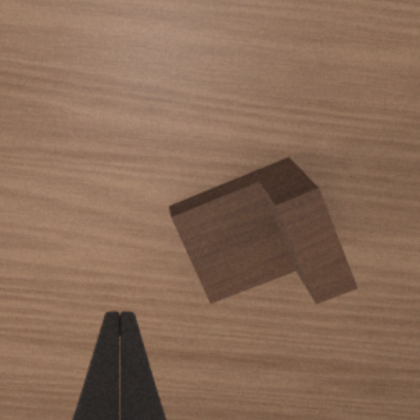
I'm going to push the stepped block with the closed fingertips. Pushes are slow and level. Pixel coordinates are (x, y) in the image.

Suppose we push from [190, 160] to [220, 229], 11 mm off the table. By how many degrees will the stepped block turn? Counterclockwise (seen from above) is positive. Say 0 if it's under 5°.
24
